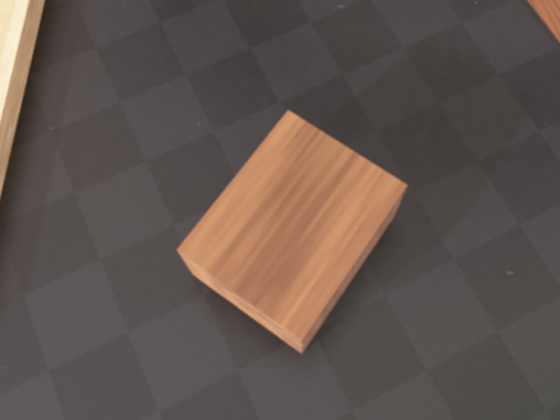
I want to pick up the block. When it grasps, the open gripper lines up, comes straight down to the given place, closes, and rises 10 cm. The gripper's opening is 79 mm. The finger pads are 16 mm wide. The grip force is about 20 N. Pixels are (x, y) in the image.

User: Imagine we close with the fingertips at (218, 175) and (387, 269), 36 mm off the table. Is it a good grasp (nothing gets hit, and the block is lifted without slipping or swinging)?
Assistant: Yes
